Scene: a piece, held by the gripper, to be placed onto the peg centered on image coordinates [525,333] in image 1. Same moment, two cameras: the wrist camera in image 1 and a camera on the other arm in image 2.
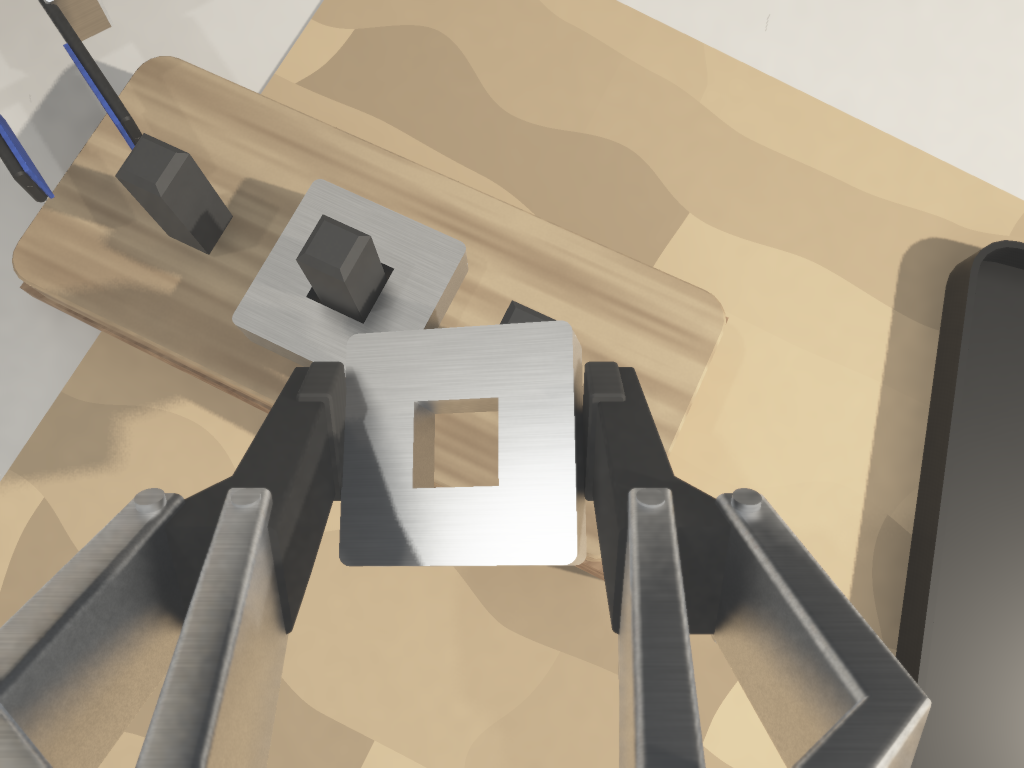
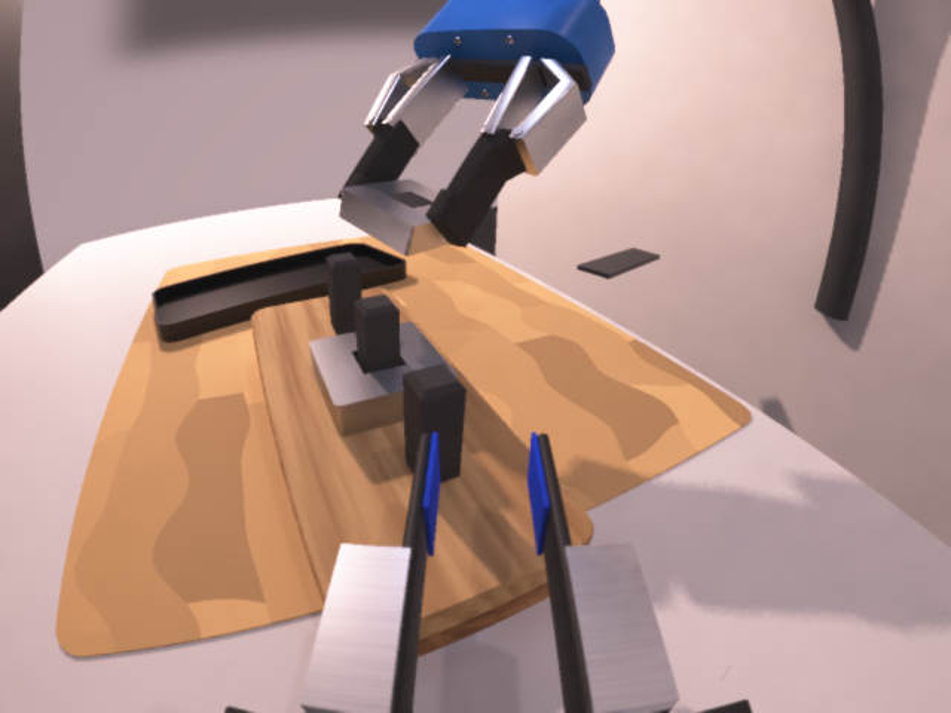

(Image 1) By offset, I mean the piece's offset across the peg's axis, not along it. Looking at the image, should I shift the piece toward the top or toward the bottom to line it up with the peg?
Shift it toward the top of the image.

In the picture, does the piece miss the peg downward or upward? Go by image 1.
It misses downward in the picture.

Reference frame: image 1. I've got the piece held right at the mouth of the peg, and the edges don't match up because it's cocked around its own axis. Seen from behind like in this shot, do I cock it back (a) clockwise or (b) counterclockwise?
a

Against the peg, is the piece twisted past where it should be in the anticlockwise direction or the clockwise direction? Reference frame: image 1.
anticlockwise

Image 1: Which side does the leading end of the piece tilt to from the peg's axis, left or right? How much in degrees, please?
right, 12°

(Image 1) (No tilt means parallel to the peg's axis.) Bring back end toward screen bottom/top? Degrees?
Toward screen top, 3°

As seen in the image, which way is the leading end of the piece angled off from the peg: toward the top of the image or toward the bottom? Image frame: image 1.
top

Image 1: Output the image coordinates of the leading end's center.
(473, 452)

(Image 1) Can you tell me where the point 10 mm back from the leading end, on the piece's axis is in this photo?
(461, 446)

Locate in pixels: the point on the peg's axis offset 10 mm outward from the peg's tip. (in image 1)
(526, 319)

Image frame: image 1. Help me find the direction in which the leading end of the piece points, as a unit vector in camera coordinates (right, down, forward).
[0.21, 0.21, 0.96]

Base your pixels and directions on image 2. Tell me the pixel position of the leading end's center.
(405, 226)

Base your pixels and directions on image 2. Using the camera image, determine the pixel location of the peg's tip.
(342, 257)

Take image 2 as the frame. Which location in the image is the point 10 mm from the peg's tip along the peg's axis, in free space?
(341, 236)

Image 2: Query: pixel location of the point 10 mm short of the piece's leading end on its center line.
(409, 208)

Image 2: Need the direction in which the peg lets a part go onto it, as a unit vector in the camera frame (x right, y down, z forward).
[-0.07, 0.84, 0.53]

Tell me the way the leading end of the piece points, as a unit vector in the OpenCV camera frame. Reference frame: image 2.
[-0.27, 0.77, 0.58]

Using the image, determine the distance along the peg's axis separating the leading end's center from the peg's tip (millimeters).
10.4 mm

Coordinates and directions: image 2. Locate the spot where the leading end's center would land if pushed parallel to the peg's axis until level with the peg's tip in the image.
(404, 246)

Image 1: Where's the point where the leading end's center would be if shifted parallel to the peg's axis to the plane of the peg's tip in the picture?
(475, 461)

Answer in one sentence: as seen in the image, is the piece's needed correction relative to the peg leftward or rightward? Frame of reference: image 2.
Its needed correction is leftward.

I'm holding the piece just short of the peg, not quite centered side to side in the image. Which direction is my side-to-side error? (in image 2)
Rightward.
